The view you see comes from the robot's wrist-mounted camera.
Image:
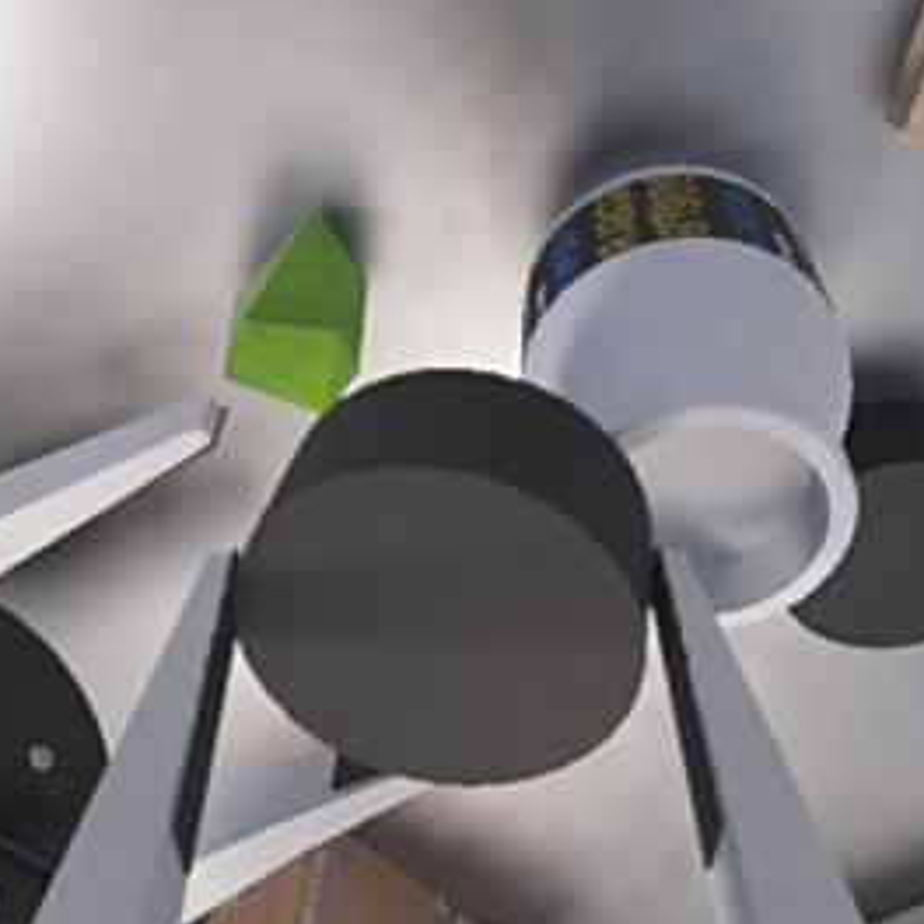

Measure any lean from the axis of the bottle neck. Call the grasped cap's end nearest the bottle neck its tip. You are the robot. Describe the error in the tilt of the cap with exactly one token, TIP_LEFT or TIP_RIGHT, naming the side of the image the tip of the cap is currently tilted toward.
TIP_RIGHT
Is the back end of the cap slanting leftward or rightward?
It slants leftward.
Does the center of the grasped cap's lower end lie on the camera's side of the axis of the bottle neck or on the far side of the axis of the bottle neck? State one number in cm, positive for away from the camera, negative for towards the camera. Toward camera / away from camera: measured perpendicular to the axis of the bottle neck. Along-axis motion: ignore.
-1.13
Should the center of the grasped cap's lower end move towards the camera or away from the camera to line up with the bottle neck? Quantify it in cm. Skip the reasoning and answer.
away, 1.13 cm
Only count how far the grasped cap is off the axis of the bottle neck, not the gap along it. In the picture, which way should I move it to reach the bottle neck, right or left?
right
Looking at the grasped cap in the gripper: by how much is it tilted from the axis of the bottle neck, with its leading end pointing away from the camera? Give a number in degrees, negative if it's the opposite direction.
+3
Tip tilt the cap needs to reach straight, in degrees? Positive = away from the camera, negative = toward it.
-3°
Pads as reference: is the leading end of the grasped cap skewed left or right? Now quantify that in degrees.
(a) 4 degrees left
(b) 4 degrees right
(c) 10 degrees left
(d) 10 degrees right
d
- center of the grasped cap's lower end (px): x=465, y=531
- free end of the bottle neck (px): x=705, y=528
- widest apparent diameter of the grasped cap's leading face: 371 px
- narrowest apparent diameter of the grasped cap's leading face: 294 px
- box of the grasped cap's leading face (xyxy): [286, 366, 652, 668]
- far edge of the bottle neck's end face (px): x=702, y=630
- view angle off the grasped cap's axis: 37 degrees
